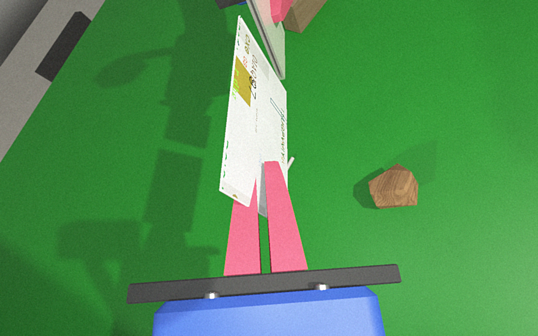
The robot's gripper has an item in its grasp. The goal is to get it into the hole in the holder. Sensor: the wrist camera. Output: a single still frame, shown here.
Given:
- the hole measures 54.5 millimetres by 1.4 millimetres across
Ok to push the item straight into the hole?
No. Roll the item 8° clockwise, as seen from its rear end. Shift the item 0.9 mm to the right and 2.4 mm further from the camera. Then guide it straight in.
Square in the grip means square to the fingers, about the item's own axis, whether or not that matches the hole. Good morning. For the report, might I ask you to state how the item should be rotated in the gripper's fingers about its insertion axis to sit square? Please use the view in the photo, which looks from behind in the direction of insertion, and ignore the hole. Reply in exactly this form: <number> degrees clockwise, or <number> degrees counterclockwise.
26 degrees clockwise
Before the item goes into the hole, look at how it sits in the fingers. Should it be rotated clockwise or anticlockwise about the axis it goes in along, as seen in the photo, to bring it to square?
It should be rotated clockwise.
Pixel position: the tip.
(265,59)
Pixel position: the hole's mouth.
(268,44)
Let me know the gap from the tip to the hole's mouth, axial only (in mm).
14.1
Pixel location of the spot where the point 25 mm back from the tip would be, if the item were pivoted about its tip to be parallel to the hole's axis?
(264,95)
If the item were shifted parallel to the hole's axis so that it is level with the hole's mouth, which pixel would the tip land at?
(266,40)
